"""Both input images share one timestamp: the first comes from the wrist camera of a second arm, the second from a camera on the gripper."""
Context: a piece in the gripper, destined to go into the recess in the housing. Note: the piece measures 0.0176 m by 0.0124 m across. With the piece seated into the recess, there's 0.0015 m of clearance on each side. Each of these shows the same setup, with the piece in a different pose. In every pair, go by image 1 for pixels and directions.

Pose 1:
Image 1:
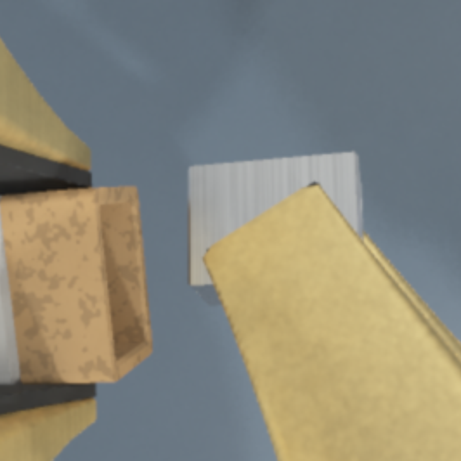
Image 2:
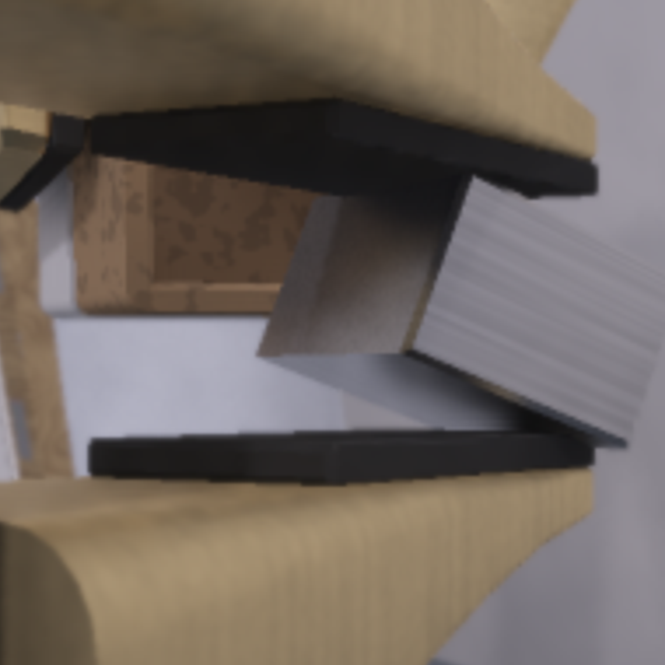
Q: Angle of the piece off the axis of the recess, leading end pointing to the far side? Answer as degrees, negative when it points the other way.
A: 0.0

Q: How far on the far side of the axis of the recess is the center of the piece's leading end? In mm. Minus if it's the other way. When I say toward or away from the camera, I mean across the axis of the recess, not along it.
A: 10.6

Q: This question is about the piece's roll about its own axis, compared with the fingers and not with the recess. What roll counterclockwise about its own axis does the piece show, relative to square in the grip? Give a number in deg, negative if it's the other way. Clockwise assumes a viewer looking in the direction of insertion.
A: -20.5

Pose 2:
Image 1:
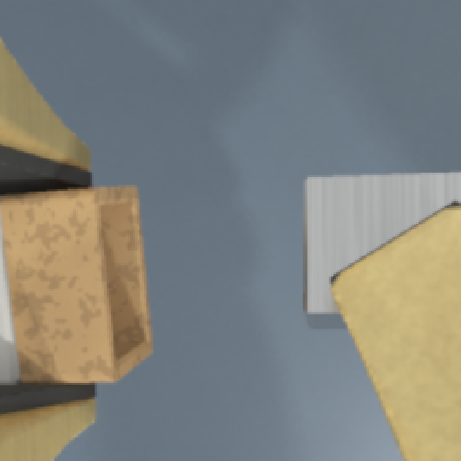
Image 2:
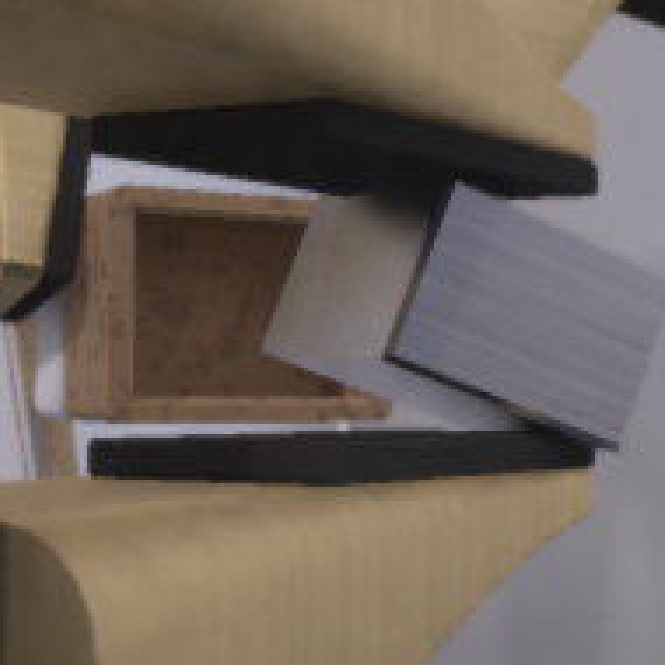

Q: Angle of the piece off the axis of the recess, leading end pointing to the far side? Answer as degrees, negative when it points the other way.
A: -2.3

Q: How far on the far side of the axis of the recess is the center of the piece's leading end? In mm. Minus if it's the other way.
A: 1.1

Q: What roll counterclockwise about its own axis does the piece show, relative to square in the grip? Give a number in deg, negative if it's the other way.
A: -19.6

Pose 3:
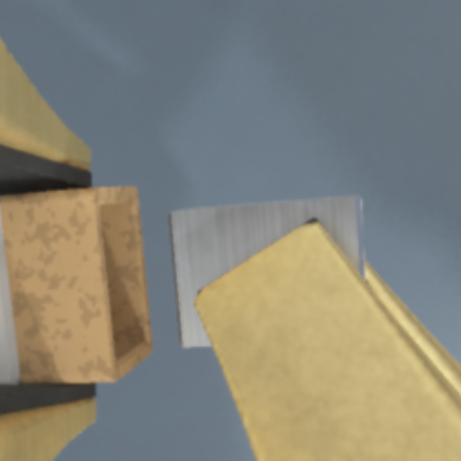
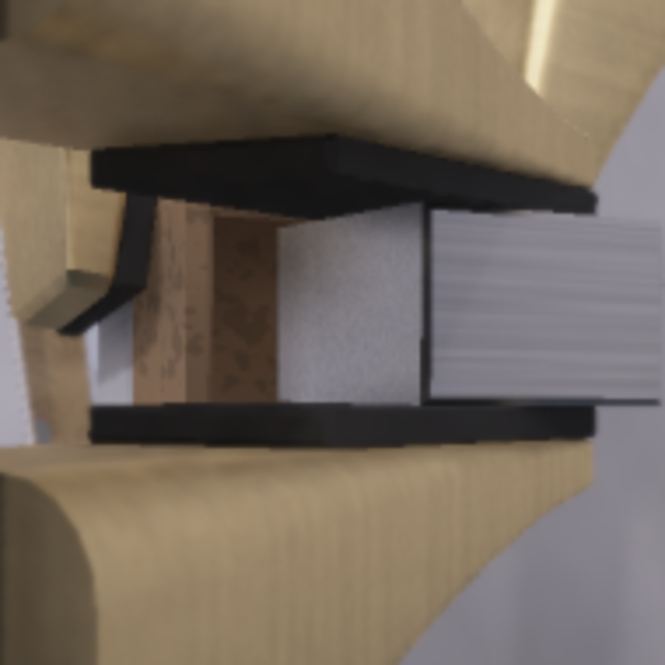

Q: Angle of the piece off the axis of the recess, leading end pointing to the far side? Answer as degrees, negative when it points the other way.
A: 0.0

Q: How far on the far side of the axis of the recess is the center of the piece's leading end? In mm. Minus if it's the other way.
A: 0.0

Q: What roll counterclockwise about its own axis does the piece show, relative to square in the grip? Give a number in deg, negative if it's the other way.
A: 0.0

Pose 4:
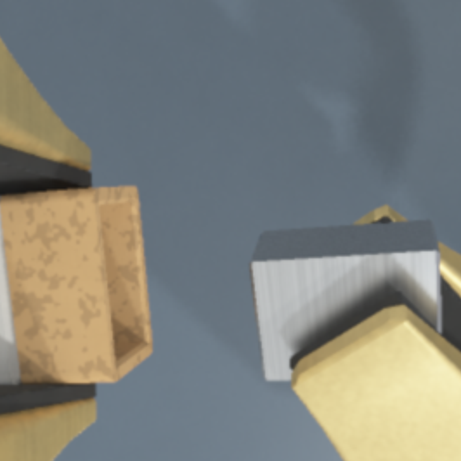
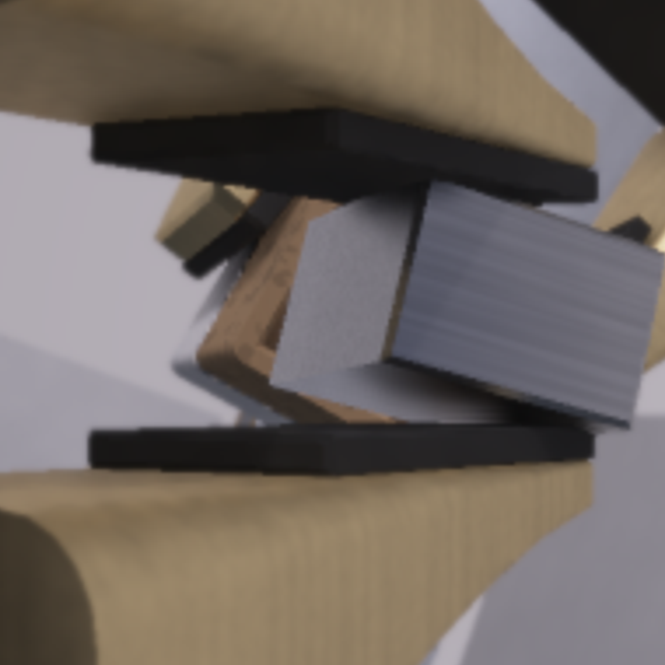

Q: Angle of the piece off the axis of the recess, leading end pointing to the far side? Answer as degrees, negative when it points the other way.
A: 0.9

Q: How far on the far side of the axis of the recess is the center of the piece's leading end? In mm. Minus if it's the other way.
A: 6.2

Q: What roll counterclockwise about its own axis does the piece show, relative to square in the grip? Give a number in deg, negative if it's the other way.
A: -14.3
